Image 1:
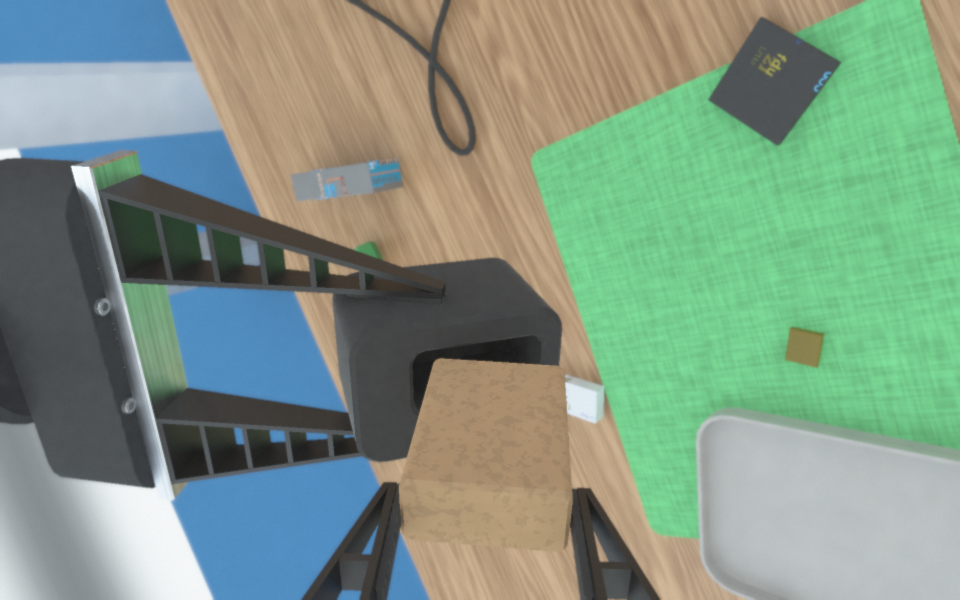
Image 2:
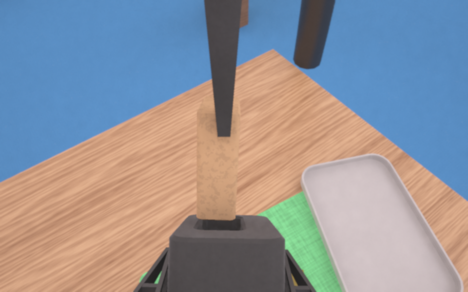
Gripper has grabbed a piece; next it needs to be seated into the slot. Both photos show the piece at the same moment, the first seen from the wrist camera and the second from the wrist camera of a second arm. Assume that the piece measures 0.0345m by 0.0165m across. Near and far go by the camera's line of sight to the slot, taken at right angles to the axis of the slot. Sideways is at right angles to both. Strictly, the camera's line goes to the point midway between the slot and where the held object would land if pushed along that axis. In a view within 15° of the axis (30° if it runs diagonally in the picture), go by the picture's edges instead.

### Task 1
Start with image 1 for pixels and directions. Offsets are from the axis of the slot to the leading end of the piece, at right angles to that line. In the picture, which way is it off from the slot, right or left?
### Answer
right
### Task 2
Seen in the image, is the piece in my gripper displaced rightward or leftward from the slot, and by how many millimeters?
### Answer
Rightward, 2.6 mm
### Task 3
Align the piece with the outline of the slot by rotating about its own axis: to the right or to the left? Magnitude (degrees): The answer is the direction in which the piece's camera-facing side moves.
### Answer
0°
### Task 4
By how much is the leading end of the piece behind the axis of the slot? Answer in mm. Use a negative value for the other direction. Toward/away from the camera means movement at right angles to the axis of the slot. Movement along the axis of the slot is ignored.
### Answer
-0.7
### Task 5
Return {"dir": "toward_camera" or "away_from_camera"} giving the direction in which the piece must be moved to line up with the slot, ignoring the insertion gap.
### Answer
{"dir": "away_from_camera"}
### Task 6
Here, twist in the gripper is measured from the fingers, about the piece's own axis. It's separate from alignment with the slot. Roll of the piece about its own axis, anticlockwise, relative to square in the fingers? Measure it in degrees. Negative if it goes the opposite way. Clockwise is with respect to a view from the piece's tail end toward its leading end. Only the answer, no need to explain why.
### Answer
0
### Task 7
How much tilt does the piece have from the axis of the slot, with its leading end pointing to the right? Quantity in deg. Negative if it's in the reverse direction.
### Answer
21
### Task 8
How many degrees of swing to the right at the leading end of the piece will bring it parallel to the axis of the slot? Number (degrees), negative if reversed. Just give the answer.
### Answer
-21
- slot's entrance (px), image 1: (480, 375)
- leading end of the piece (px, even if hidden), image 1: (498, 386)
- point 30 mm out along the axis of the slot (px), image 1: (519, 440)
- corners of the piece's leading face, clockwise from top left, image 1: (436, 359), (561, 367), (557, 413), (437, 405)
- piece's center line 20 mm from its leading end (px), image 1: (493, 434)
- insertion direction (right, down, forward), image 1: [-0.31, -0.42, 0.85]
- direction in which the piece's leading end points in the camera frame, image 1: [0.09, -0.44, 0.89]
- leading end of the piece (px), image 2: (217, 201)
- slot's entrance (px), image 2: (220, 221)
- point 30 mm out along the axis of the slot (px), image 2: (222, 157)
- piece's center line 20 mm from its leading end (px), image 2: (218, 161)
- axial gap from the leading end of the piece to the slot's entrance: 9.2 mm
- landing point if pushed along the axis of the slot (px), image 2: (217, 221)
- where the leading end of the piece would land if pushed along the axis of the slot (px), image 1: (486, 369)
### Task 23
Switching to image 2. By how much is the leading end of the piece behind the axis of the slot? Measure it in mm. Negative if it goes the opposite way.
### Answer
2.0
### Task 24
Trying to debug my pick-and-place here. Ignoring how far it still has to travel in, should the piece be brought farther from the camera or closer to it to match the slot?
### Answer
Closer
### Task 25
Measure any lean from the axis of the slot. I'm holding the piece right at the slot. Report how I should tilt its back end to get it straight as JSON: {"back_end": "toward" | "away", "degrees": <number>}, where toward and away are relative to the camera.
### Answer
{"back_end": "away", "degrees": 23}
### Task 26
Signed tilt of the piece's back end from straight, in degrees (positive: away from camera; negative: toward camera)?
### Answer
-23°
